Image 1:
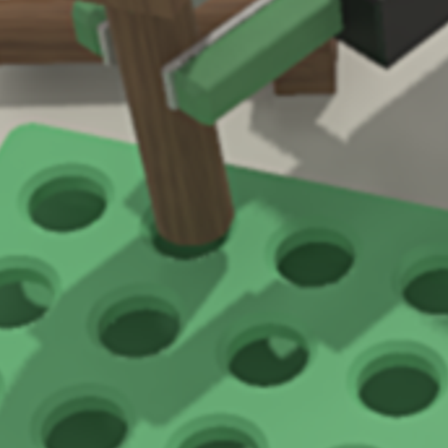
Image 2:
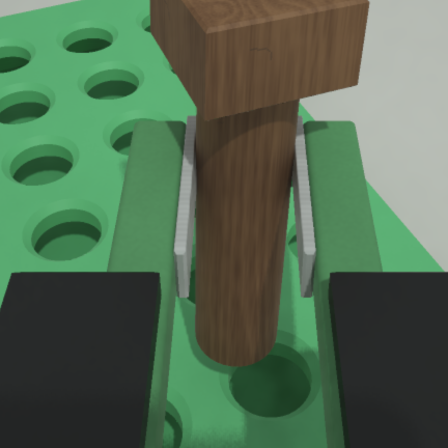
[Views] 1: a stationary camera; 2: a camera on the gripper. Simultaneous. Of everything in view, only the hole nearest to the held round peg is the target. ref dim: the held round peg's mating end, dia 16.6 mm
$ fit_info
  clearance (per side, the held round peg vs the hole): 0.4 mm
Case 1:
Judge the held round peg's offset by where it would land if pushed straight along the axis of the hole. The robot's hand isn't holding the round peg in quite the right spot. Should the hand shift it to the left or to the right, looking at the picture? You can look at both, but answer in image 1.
It should shift it to the left.
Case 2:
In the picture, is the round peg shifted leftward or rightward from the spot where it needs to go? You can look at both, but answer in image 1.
It's shifted rightward.
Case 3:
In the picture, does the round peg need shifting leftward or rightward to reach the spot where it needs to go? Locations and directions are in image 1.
It needs shifting leftward.
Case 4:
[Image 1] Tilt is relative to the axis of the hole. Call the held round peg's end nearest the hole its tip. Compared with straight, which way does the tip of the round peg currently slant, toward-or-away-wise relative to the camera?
Toward the camera
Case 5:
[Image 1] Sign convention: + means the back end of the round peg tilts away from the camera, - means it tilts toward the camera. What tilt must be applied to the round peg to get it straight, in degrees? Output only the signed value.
-1.8
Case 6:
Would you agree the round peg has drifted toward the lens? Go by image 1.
Yes
